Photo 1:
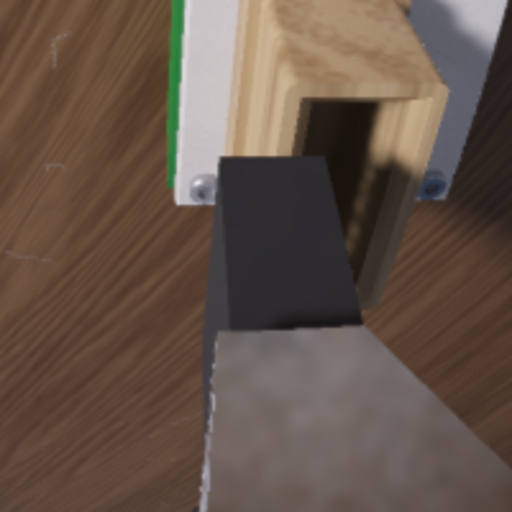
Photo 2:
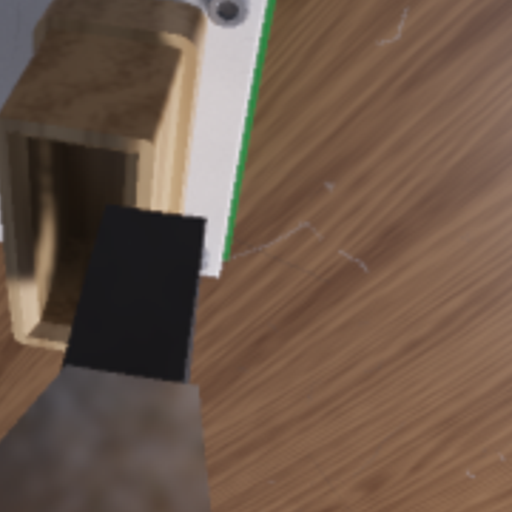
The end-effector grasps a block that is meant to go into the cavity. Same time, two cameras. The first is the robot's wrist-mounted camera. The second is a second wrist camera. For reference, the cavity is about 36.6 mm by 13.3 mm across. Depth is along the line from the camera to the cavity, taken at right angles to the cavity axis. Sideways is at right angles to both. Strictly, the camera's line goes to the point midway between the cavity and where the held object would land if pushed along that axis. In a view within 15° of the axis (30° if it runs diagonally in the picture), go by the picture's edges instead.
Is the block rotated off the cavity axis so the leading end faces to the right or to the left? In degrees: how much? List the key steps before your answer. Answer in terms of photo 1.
Leading end at [256, 256]
10 mm back along its center line: [262, 317]
If it were straight, that would be at [264, 317]
The difference has a component of 1.9 px to the left
At about 8.37 px/mm, that's 1.9 / 8.37 = 0.2 mm
Its back end leans asin(0.2 / 10) = 1° that way, so its leading end points to the right
Final answer: right, 1 degree
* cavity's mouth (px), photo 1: [340, 215]
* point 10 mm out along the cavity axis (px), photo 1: [354, 268]
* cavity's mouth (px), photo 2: [73, 256]
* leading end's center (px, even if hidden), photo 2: [152, 306]
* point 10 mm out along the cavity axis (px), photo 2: [55, 308]
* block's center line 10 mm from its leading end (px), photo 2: [141, 365]
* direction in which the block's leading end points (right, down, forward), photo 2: [-0.02, -0.68, 0.73]
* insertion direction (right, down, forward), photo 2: [0.00, -0.68, 0.73]
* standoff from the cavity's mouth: 7.1 mm
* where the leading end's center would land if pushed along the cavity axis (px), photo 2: [160, 269]
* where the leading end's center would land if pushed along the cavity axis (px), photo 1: [251, 218]
